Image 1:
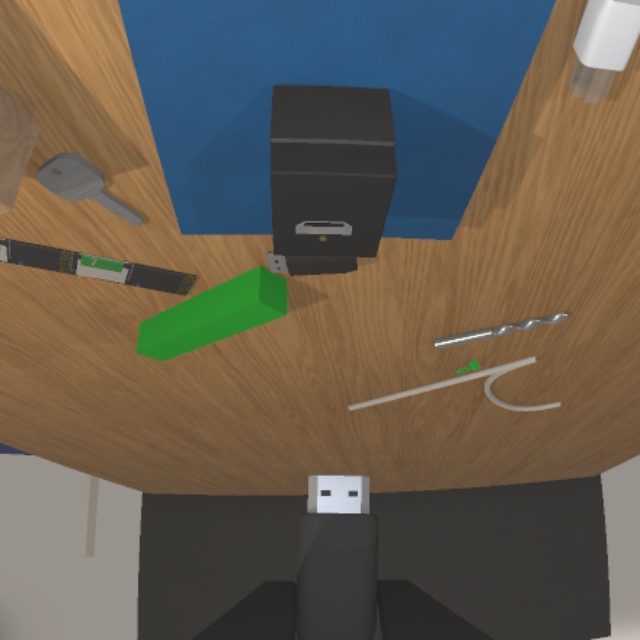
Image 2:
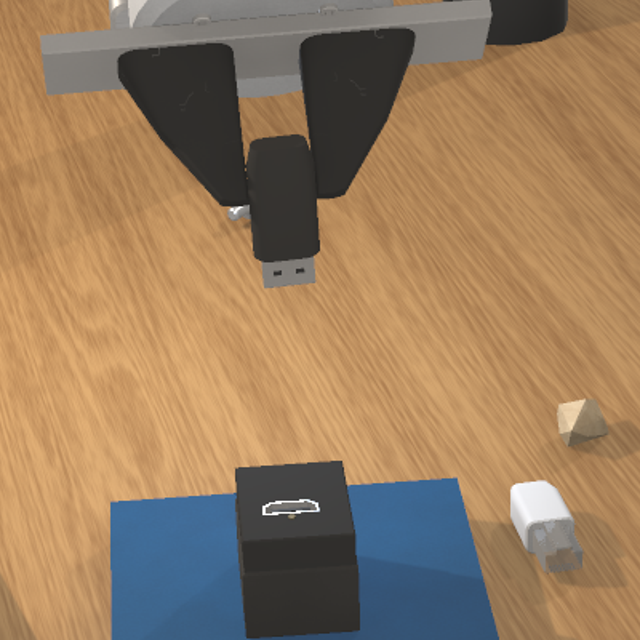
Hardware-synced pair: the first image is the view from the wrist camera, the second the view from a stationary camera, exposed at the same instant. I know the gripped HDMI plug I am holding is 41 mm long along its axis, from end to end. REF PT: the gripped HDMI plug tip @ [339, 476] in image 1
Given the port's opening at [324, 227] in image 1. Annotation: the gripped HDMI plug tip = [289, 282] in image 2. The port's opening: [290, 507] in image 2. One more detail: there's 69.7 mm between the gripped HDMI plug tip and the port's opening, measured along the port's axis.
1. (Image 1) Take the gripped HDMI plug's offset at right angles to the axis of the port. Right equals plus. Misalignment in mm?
2.8 mm
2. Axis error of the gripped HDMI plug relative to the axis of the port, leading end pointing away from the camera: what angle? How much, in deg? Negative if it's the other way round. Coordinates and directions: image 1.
0
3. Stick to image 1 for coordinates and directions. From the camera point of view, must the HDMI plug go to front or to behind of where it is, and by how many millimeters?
To behind, 3.4 mm
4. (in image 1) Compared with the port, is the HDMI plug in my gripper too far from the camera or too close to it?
It's too close to the camera.
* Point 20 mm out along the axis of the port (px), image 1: [325, 290]
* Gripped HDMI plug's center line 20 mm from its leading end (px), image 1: [337, 562]
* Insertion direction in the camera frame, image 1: [0.00, -0.92, 0.38]
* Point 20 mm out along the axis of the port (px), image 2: [287, 447]
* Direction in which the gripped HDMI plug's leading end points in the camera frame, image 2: [0.10, 0.86, 0.50]
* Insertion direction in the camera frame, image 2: [0.06, 0.86, 0.51]
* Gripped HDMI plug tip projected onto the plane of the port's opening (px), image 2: [298, 499]
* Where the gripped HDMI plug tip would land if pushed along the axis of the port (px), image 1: [333, 220]
